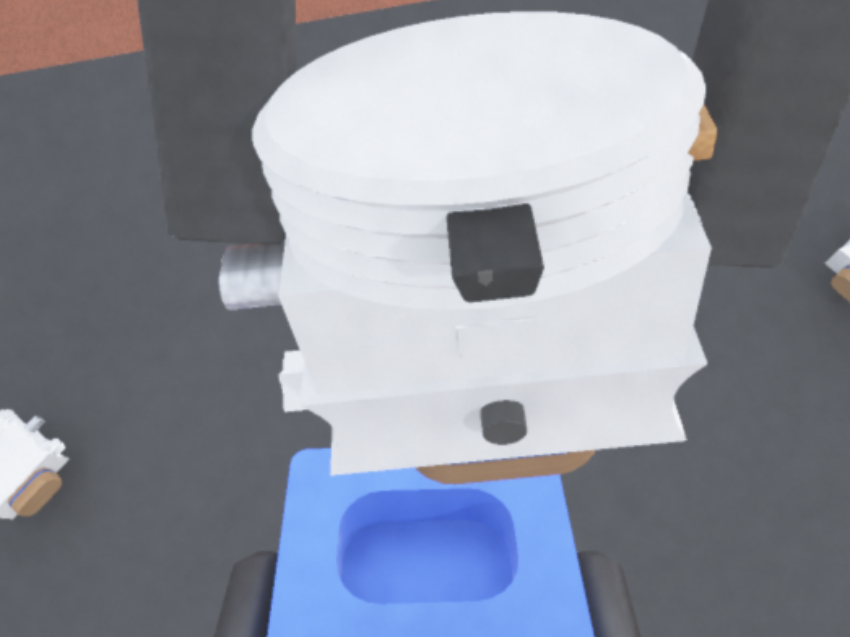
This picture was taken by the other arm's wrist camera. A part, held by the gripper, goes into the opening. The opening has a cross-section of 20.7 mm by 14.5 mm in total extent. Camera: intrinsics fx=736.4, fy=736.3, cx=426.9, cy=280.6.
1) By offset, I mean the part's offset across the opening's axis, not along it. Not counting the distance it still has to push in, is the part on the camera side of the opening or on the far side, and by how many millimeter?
On the far side, 1.0 mm.

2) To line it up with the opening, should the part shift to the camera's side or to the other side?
the camera's side

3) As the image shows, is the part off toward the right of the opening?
Yes

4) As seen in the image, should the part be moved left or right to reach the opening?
Left

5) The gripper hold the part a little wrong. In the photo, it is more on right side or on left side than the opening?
Right side

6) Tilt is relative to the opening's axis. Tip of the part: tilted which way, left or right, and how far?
6.2° to the right

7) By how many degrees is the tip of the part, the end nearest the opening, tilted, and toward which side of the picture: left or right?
6.2° to the right

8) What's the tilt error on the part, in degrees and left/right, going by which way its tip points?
6.2° right

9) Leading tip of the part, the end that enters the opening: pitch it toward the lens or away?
Toward the lens

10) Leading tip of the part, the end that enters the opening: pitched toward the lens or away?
Away
